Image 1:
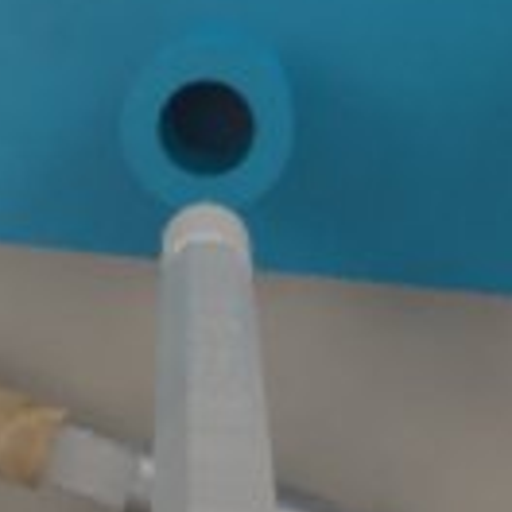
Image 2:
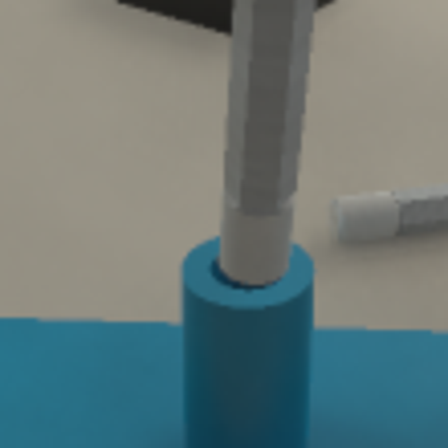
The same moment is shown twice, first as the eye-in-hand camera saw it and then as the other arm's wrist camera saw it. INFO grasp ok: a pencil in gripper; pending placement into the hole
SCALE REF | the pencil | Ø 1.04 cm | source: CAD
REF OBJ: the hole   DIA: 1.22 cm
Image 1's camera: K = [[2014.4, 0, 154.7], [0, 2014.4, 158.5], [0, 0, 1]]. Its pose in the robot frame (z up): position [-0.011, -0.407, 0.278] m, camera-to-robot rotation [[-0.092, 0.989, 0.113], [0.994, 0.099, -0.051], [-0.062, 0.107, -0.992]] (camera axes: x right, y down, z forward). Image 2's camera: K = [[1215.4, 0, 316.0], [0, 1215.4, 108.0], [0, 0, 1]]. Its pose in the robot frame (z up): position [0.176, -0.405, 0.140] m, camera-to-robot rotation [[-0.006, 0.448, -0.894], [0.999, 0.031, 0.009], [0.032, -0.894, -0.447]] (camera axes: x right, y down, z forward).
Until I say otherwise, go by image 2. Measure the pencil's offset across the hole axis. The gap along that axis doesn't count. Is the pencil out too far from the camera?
No
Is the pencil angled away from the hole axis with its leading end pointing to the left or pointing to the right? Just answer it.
left
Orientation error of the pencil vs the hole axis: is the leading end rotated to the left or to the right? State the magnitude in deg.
3 deg left
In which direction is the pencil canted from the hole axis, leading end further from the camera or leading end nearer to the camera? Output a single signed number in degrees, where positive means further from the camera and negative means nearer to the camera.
8
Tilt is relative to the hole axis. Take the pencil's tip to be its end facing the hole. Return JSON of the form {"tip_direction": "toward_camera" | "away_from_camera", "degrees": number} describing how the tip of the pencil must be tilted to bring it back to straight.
{"tip_direction": "toward_camera", "degrees": 8}
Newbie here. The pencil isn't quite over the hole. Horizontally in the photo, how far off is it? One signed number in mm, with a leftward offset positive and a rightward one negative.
-0.9 mm
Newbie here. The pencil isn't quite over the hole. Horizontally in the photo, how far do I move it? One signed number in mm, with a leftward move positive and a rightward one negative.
+0.9 mm
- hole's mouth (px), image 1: (206, 128)
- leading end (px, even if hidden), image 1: (205, 243)
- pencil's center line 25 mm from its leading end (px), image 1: (207, 308)
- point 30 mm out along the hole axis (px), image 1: (196, 153)
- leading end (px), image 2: (253, 265)
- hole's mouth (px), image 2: (248, 268)
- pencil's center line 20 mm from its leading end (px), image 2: (262, 156)
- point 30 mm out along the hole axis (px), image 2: (249, 100)
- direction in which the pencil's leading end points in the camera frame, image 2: [-0.09, 0.83, 0.56]
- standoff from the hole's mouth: 9.2 mm
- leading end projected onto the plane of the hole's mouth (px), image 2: (253, 316)
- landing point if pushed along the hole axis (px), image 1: (208, 232)
